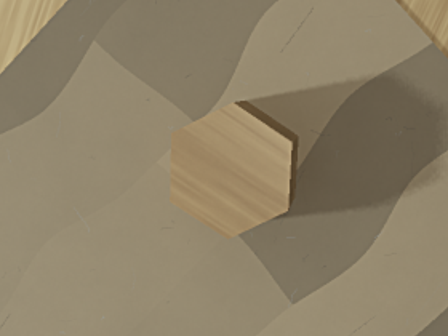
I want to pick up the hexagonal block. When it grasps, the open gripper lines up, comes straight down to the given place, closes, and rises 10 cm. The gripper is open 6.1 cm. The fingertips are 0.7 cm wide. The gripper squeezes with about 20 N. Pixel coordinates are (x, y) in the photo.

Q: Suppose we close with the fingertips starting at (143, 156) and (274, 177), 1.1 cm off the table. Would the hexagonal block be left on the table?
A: Yes
